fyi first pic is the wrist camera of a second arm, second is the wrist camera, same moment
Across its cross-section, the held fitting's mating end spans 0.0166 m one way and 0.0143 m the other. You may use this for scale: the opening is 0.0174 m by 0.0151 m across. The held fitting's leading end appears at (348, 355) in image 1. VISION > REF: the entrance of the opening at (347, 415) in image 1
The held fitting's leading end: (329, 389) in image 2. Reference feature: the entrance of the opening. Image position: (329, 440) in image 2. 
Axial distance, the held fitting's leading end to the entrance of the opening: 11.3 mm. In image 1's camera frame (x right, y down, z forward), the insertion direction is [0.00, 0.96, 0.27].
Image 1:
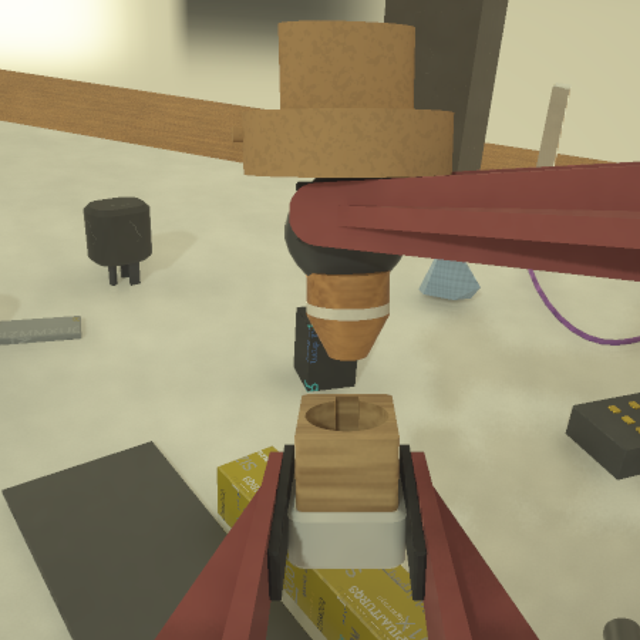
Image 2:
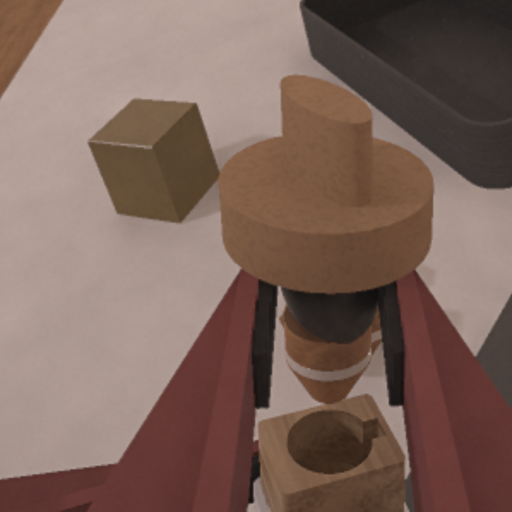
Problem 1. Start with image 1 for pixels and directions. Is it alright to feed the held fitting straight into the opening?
Not yet. Twist the held fitting 12° clockwise, as seen from its tail end. Then slide it straight in.
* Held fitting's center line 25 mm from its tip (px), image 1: (348, 210)
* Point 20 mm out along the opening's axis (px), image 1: (347, 306)
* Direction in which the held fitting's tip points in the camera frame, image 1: [0.00, 0.96, 0.27]
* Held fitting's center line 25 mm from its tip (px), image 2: (326, 263)
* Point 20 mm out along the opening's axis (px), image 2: (327, 347)
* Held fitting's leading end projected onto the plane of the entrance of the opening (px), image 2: (330, 441)
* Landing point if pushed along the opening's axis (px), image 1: (348, 415)
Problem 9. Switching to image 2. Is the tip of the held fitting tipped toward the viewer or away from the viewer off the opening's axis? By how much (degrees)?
0°
